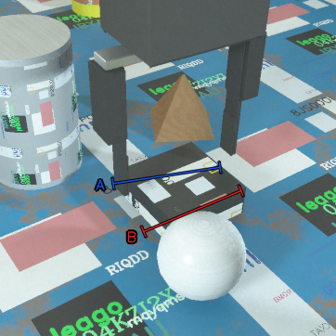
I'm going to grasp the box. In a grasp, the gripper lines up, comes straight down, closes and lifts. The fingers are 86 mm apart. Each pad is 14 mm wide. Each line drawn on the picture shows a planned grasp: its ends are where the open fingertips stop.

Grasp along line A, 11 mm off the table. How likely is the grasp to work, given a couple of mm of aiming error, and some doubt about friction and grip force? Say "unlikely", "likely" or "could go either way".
likely
